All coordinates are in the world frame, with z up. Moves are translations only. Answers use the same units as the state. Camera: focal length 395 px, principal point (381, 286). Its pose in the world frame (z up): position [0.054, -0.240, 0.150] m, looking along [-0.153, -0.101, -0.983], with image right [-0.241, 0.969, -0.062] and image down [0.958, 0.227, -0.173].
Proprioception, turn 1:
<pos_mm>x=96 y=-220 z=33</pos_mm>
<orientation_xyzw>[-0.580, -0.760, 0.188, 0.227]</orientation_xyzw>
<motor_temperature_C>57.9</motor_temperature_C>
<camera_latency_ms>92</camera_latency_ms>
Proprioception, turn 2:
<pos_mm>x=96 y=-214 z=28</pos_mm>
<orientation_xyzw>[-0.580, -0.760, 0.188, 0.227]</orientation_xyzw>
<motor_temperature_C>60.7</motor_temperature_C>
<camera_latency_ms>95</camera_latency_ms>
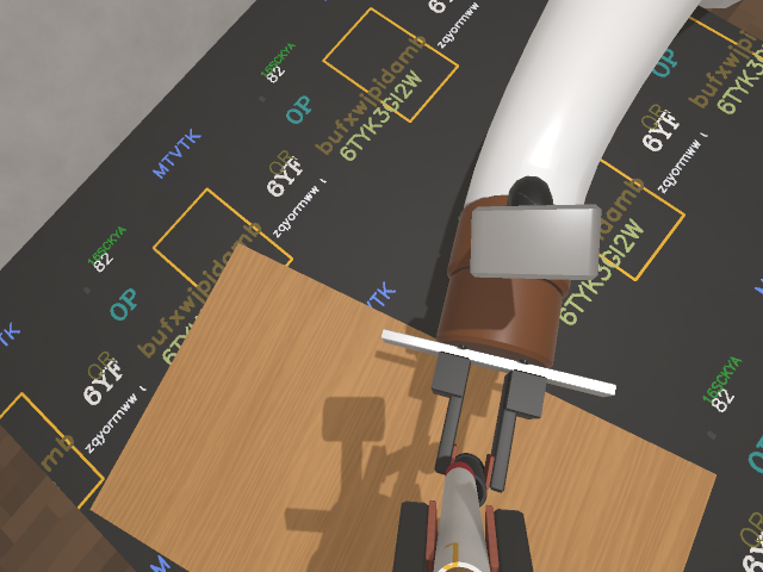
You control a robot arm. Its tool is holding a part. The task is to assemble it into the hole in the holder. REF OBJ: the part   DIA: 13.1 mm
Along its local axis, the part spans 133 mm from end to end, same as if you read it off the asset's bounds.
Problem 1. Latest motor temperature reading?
60.7 C
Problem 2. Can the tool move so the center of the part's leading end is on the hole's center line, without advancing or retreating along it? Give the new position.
x=104 y=-208 z=29
